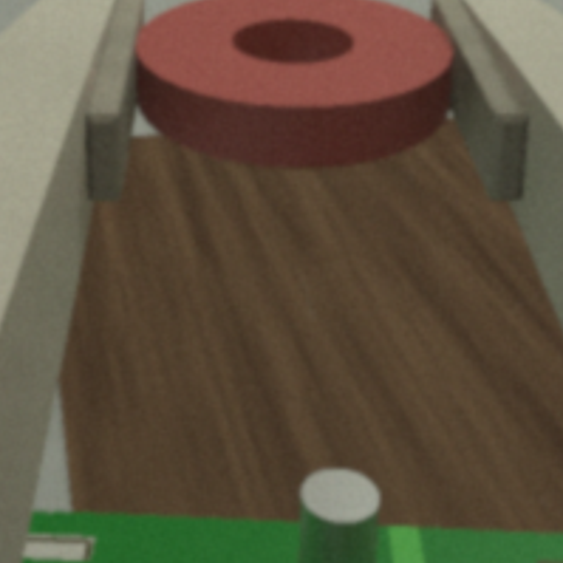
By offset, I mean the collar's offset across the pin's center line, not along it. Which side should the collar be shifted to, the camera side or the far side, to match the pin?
The camera side, 1 mm.
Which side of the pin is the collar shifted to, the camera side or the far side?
The far side, 1 mm.
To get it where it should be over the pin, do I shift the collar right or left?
right
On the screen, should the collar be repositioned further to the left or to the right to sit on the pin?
It should be repositioned further to the right.
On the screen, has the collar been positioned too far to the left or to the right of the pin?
It has been positioned too far to the left.
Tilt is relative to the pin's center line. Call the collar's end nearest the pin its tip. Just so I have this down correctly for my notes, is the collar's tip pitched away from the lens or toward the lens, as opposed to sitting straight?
Away
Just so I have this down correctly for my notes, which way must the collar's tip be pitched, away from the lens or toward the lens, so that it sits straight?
Toward
